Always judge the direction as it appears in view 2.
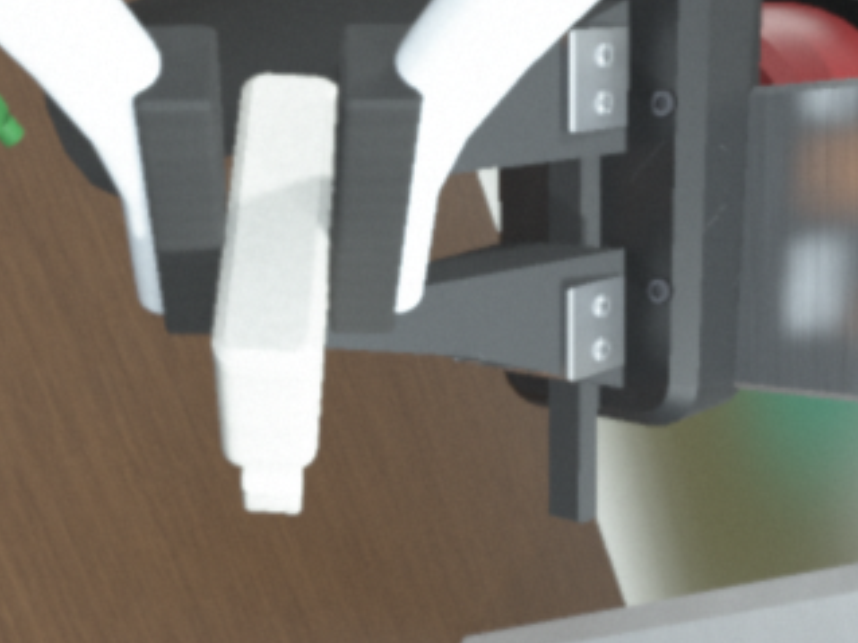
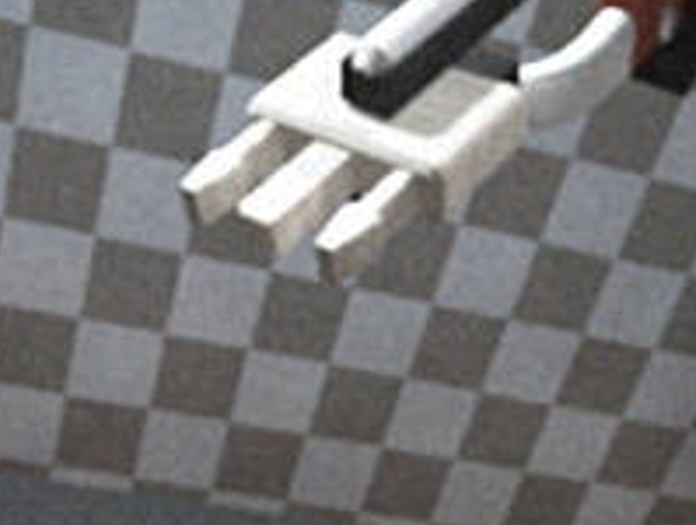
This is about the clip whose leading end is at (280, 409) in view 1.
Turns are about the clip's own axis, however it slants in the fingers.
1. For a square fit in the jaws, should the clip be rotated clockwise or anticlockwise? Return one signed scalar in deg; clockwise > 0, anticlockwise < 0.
5
